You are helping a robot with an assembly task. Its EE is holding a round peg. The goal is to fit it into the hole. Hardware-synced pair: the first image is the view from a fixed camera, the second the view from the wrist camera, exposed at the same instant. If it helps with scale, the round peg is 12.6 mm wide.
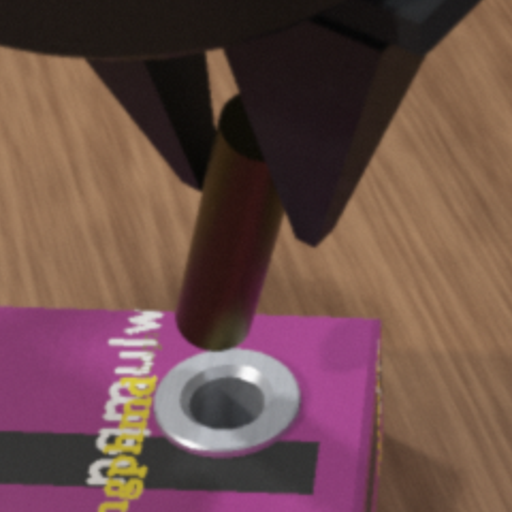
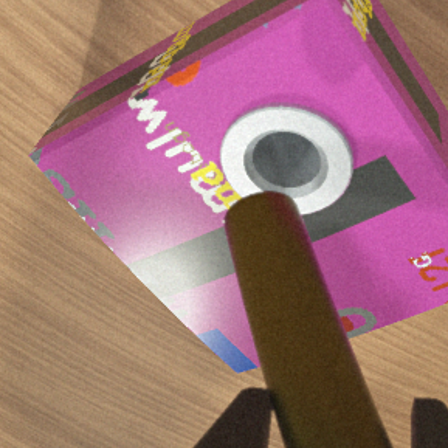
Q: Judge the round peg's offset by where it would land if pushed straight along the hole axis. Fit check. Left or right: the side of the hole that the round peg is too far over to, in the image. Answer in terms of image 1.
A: Left
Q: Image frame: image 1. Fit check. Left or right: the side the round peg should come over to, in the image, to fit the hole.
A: Right
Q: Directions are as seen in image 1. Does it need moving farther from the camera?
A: No.
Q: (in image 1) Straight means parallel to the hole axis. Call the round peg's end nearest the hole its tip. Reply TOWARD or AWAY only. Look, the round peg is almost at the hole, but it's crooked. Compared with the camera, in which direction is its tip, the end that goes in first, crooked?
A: AWAY
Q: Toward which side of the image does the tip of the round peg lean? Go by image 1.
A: Left
